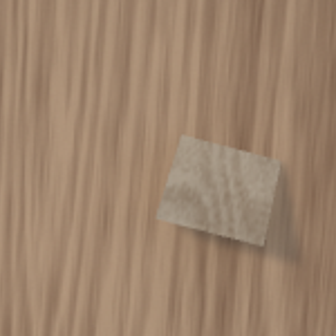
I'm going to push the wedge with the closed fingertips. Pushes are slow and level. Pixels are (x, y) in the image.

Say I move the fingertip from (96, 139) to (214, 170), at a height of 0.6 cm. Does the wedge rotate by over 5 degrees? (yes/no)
yes
